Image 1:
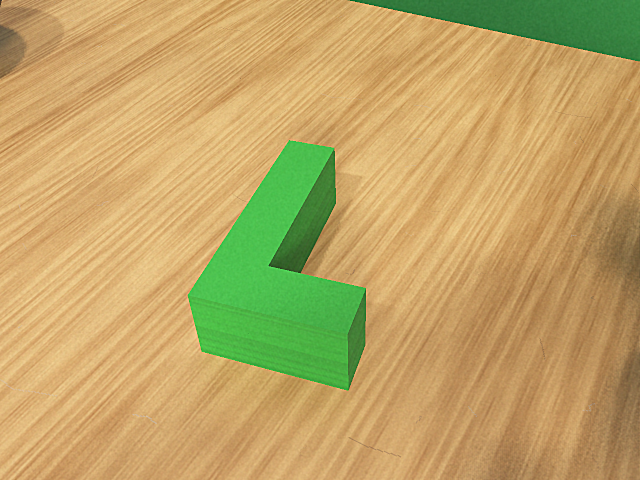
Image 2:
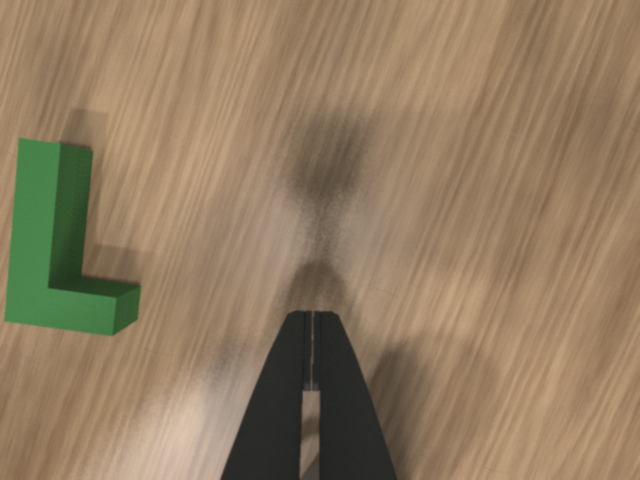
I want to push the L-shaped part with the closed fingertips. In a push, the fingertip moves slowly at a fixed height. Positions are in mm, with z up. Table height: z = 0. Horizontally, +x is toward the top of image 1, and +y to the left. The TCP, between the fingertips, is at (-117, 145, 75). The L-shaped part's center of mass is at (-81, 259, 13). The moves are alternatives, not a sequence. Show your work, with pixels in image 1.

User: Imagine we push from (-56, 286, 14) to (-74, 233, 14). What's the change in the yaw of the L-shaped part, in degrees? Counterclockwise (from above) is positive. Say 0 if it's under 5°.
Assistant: Center of mass: (281, 263)
Path: (210, 213) to (360, 244)
Looking along the push, its line passes 15 mm left of the center of mass.
Pushing on the left turns it clockwise.
Answer: -52

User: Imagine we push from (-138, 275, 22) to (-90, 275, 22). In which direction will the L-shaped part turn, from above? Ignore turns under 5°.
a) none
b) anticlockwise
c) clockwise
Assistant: Center of mass: (281, 263)
Path: (208, 393) to (228, 263)
Looking along the push, its line passes 15 mm left of the center of mass.
Pushing on the left turns it clockwise.
Answer: c

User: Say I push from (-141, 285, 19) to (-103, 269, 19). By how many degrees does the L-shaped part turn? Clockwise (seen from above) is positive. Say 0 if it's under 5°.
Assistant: Center of mass: (281, 263)
Path: (169, 411) to (245, 303)
The line of the push goes through the center of mass.
That leaves almost no lever to turn it.
Answer: 0

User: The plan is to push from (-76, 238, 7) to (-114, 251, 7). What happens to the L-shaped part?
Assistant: Center of mass: (281, 263)
Path: (346, 262) to (306, 352)
Looking along the push, its line passes 19 mm left of the center of mass.
Pushing on the left turns it clockwise.
Answer: It slides, and turns clockwise by about 10° (seen from above).

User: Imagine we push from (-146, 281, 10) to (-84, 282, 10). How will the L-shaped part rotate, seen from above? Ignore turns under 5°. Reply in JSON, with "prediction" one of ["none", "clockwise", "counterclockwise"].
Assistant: Center of mass: (281, 263)
Path: (188, 447) to (213, 279)
Looking along the push, its line passes 23 mm left of the center of mass.
Pushing on the left turns it clockwise.
Answer: {"prediction": "clockwise"}
